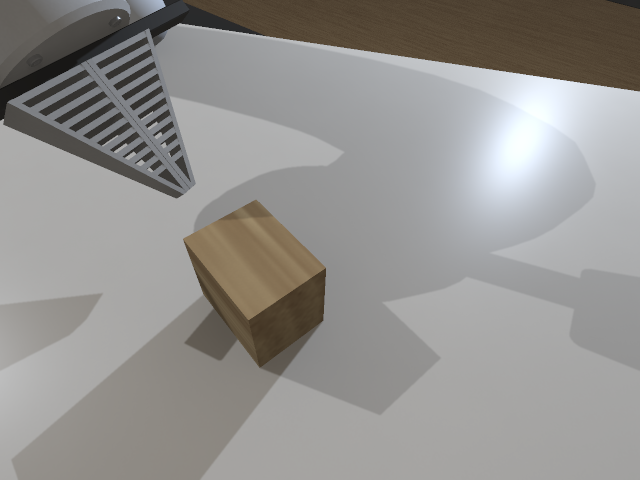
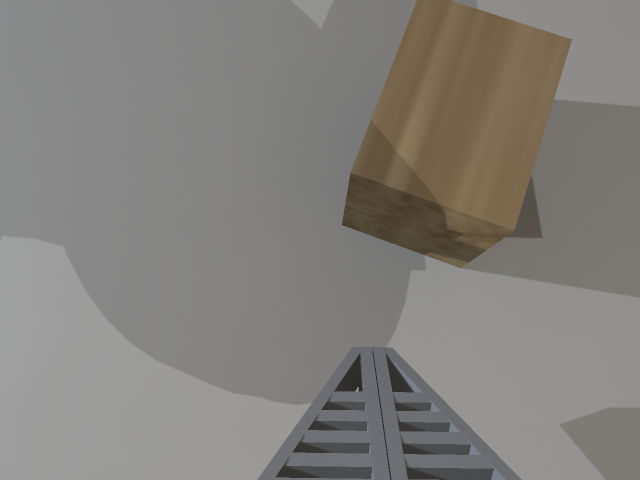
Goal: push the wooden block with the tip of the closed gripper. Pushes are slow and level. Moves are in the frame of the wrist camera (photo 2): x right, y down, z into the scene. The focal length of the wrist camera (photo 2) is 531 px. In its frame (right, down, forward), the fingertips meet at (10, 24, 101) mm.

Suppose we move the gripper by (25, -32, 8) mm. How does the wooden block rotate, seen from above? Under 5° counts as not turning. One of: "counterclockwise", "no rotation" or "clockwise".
counterclockwise
